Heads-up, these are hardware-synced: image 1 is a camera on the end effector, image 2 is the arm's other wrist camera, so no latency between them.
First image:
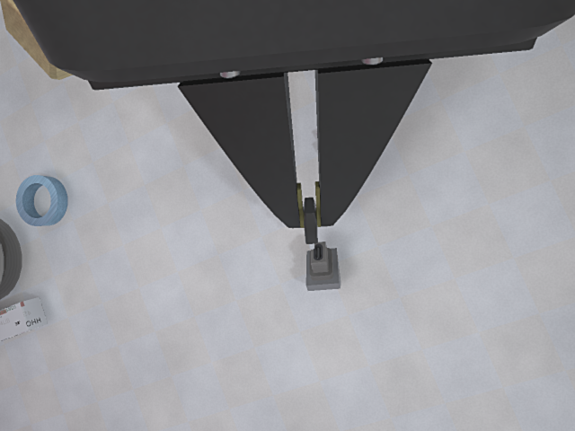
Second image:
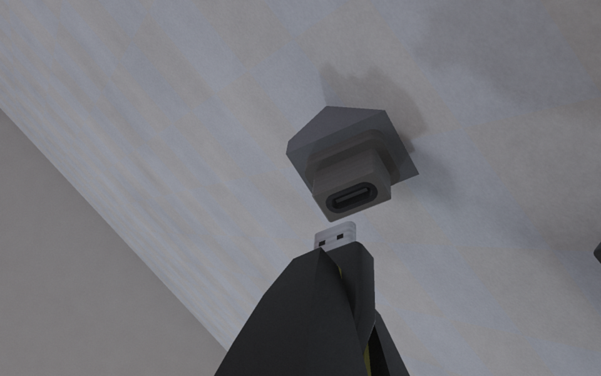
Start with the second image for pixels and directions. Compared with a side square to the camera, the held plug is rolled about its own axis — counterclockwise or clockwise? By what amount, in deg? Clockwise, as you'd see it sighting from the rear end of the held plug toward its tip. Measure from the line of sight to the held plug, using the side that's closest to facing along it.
Counterclockwise, 31.7°
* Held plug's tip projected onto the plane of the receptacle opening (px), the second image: [337, 196]
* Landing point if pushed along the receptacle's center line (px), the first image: [315, 255]
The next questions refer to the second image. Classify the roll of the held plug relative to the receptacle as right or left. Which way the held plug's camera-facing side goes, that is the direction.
Left
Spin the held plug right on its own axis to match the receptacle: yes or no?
Yes
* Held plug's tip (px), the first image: [311, 242]
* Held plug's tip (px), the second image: [335, 230]
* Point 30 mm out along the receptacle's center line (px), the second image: [347, 311]
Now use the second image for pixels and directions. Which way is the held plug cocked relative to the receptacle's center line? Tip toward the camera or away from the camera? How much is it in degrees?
Toward, 8.5°
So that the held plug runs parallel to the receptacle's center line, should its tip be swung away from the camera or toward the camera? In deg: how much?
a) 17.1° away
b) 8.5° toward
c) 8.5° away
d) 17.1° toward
c
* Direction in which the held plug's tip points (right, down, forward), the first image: [0.09, 0.67, 0.74]
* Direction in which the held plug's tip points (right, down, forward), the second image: [0.06, -0.69, 0.73]
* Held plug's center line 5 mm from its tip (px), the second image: [334, 251]
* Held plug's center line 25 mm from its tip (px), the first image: [309, 206]
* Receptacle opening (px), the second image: [351, 197]
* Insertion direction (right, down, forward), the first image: [0.23, 0.70, 0.68]
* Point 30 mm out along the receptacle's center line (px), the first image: [307, 209]
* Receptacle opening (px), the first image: [318, 252]
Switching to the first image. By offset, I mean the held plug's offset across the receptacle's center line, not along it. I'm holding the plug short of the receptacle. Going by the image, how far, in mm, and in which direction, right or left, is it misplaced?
1.9 mm, left
